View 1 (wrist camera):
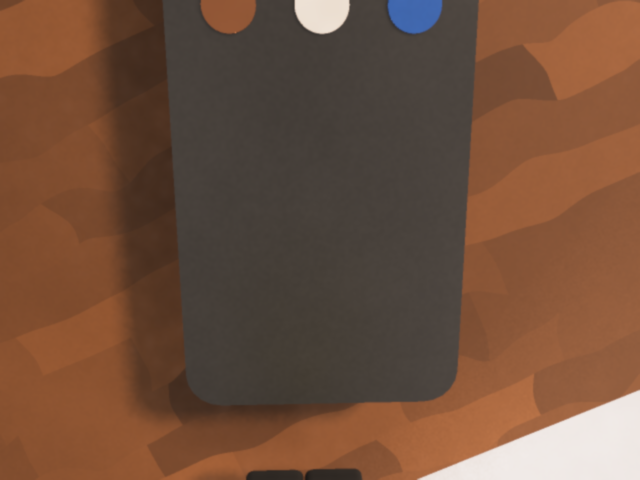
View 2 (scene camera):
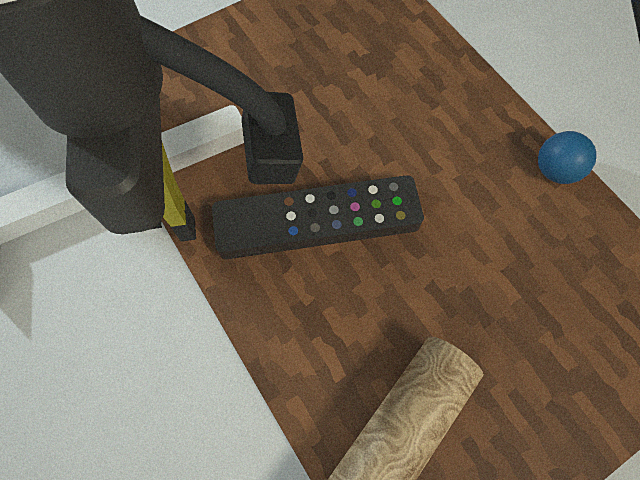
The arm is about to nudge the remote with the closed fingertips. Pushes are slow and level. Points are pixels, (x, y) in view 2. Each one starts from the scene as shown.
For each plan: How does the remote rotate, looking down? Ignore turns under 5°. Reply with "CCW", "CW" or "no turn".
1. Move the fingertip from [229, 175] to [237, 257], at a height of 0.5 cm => CCW
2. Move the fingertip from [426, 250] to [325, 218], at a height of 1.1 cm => CCW
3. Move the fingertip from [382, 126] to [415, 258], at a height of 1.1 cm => CW
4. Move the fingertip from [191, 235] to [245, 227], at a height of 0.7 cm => no turn
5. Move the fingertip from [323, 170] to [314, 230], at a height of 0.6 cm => no turn
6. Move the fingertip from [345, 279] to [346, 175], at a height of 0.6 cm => CCW
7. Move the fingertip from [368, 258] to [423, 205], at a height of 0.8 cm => CCW
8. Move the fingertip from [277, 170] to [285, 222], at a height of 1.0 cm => CCW
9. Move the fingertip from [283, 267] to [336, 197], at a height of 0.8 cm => no turn
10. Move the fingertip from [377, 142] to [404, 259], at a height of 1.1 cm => CW
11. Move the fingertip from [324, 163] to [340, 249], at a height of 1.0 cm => CW
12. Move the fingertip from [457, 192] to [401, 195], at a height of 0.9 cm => no turn
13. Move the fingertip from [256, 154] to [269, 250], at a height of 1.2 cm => CCW
